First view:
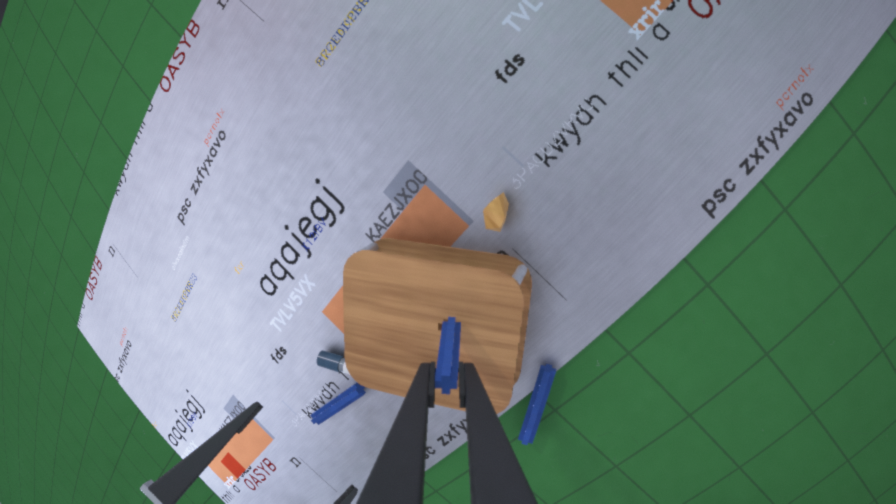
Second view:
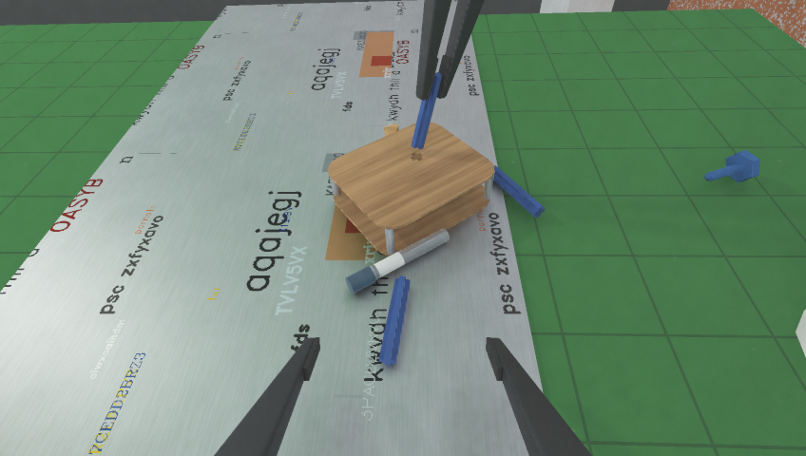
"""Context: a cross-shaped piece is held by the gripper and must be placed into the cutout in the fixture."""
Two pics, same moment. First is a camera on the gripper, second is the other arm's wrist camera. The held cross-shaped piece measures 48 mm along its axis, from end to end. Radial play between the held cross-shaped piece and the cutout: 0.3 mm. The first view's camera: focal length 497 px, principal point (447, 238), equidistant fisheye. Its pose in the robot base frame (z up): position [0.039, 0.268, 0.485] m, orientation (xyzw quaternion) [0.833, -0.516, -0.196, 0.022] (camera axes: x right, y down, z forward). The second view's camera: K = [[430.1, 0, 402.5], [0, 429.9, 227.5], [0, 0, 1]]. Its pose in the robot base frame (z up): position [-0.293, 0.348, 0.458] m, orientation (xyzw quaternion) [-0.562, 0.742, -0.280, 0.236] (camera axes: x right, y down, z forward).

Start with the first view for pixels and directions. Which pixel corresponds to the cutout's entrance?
(447, 328)
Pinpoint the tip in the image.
(451, 324)
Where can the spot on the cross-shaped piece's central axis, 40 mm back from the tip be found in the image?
(447, 373)
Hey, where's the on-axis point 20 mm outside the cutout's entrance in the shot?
(432, 346)
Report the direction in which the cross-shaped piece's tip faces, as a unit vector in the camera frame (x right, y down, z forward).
[0.05, -0.30, 0.95]
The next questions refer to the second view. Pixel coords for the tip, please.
(417, 145)
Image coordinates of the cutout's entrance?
(417, 156)
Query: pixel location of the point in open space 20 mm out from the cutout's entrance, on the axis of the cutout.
(416, 130)
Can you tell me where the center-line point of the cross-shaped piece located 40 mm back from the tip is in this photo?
(431, 87)
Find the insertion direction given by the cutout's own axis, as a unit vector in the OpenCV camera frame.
[0.04, 0.68, 0.73]
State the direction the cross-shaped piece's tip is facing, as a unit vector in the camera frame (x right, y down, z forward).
[-0.20, 0.75, 0.63]
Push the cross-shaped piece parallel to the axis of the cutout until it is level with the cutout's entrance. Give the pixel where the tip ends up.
(417, 151)
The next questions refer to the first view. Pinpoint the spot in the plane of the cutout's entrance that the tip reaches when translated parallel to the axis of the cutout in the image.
(454, 321)
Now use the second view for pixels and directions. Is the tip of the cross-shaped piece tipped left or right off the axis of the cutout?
left
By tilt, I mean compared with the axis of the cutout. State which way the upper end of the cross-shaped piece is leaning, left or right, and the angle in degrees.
Right, 13 degrees
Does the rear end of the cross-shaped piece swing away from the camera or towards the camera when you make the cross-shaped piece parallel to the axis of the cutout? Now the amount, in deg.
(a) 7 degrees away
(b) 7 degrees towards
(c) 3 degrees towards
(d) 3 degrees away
b
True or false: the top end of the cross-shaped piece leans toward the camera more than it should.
False
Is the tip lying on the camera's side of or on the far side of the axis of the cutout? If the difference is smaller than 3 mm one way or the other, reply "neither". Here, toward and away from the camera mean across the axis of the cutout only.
far side
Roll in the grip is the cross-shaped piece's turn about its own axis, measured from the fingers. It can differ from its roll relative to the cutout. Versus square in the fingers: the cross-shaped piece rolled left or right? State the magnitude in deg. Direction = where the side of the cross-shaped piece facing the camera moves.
left, 1 degree
